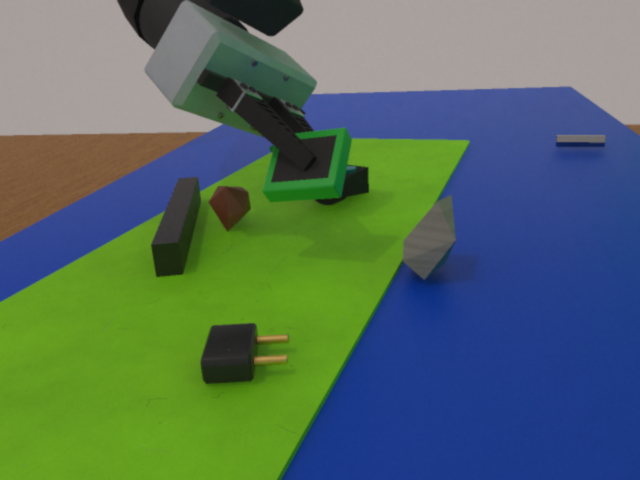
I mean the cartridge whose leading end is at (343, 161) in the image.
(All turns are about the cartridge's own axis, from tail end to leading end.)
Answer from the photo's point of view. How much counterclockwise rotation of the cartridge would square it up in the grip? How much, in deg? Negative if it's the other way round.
+25
